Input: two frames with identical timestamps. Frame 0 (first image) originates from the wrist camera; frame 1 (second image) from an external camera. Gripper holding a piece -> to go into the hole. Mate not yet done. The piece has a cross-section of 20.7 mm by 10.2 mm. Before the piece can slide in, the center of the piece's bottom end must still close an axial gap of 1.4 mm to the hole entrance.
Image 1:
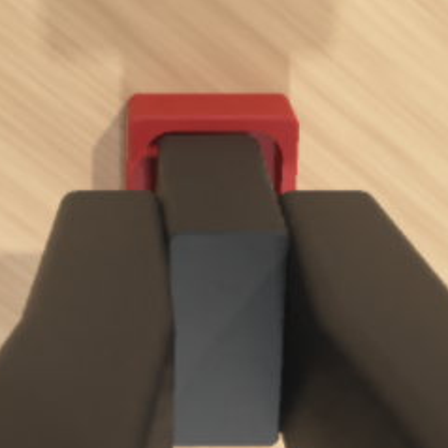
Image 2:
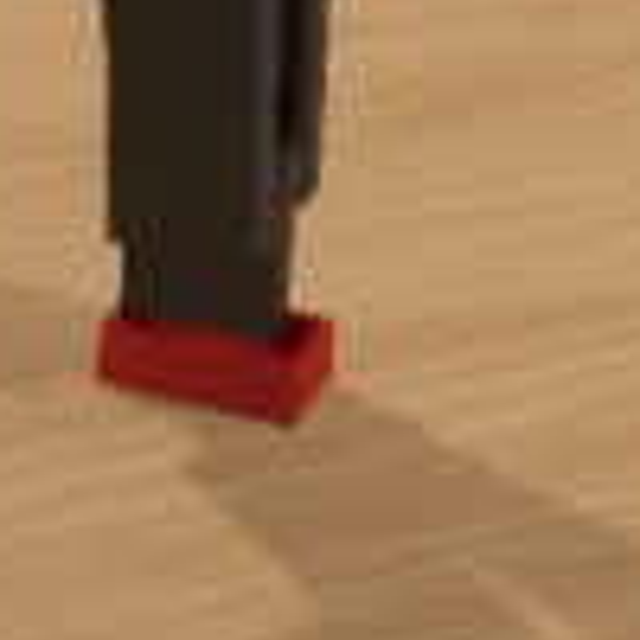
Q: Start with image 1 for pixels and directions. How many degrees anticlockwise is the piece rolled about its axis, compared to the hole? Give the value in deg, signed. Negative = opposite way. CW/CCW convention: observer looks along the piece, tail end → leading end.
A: 0
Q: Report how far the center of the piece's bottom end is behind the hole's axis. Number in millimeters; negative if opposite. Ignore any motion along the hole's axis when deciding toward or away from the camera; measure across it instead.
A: -2.2
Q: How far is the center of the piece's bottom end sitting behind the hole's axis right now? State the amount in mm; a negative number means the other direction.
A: -2.2
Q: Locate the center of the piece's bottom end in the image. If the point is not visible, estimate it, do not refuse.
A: (205, 230)
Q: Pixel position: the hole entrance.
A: (210, 243)
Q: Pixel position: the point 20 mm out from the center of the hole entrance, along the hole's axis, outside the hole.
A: (225, 327)
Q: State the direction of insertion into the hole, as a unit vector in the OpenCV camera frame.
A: [0.00, -0.39, 0.92]
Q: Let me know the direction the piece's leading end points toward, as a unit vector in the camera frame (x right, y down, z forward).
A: [0.00, -0.39, 0.92]
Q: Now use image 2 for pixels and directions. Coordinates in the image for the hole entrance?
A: (218, 321)
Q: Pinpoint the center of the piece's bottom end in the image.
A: (202, 310)
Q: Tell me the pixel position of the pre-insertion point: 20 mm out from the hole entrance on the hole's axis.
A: (229, 185)
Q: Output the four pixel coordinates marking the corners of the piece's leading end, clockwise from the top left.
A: (143, 278), (289, 312), (263, 343), (116, 309)
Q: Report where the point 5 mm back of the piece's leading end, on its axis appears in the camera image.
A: (205, 276)
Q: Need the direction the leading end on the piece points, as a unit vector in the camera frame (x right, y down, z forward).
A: [-0.03, 0.92, 0.40]
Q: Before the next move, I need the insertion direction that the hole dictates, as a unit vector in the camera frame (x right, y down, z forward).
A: [-0.03, 0.92, 0.40]
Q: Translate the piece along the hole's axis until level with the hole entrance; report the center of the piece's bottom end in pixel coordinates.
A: (201, 319)
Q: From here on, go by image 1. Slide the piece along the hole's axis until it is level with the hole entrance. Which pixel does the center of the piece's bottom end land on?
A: (204, 225)
